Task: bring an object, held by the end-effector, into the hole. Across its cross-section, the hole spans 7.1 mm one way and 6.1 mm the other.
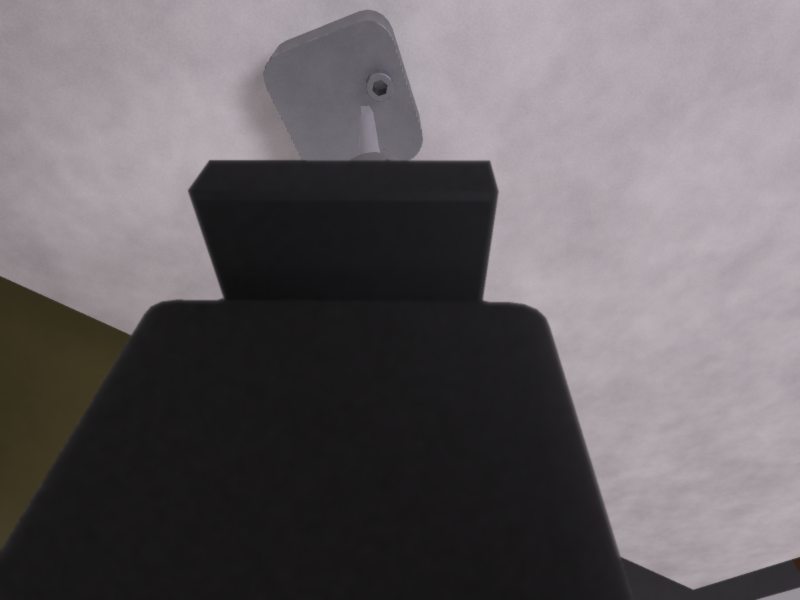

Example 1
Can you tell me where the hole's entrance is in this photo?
[379, 88]
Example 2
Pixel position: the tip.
[365, 112]
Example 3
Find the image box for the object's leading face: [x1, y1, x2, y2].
[357, 105, 372, 120]
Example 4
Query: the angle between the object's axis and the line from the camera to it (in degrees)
18°
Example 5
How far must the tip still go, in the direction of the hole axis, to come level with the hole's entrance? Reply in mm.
29 mm
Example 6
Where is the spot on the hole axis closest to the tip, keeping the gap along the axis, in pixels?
[379, 111]
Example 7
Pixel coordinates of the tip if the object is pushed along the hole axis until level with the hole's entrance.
[367, 88]
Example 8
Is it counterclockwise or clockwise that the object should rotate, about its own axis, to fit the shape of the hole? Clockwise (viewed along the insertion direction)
counterclockwise
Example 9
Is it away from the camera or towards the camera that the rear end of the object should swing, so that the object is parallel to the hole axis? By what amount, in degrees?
away, 1°
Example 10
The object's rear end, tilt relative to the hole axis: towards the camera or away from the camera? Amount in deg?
towards, 1°
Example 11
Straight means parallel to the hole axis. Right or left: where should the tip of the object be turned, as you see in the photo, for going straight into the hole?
right
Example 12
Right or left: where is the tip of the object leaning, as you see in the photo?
left
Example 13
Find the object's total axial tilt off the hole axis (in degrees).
4°
